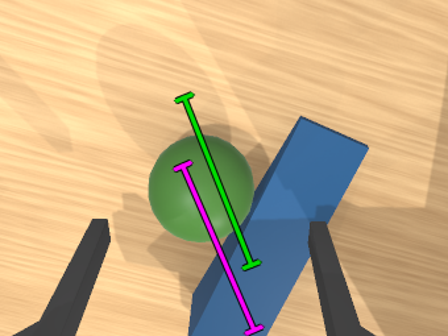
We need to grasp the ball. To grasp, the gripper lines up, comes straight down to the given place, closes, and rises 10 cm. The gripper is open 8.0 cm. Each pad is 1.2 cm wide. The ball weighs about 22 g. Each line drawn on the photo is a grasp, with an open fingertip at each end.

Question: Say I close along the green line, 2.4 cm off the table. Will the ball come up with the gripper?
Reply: Yes
